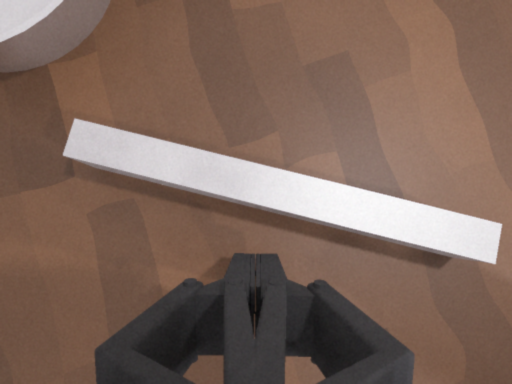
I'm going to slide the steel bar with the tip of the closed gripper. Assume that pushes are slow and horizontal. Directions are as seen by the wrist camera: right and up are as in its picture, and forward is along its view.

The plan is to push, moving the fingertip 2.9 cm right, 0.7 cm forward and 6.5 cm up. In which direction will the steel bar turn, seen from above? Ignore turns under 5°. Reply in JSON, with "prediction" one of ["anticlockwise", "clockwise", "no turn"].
{"prediction": "anticlockwise"}
